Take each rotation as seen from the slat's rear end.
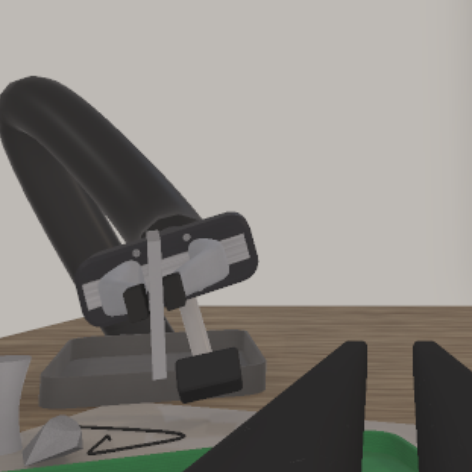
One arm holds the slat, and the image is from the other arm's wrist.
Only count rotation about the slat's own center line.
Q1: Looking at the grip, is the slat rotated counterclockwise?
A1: Yes
